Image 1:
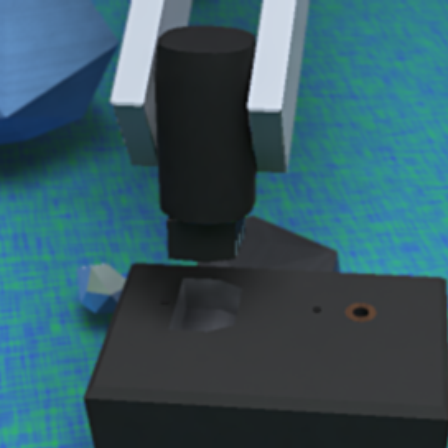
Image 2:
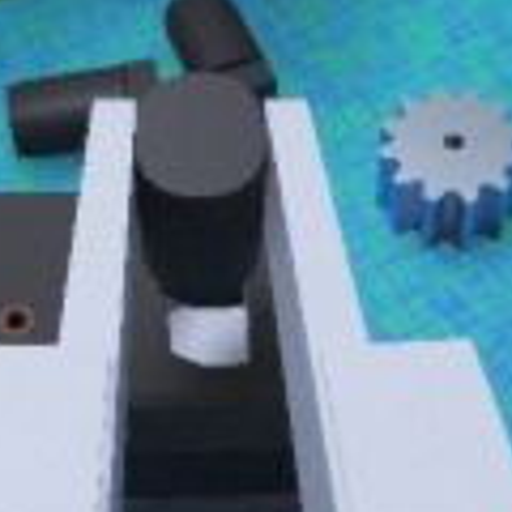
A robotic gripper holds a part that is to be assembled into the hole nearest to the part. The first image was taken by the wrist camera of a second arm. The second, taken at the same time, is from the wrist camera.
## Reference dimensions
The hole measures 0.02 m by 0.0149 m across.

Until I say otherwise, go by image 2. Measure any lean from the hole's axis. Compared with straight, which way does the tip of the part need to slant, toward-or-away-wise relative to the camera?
Toward the camera

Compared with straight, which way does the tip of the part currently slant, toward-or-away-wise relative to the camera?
Away from the camera

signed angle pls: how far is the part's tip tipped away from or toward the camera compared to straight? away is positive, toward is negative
+10°

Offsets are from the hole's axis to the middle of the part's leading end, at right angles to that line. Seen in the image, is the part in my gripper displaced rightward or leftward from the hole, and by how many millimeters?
Leftward, 1.9 mm

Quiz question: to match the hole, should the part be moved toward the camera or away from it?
Toward it

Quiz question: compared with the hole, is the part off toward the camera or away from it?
Away from it
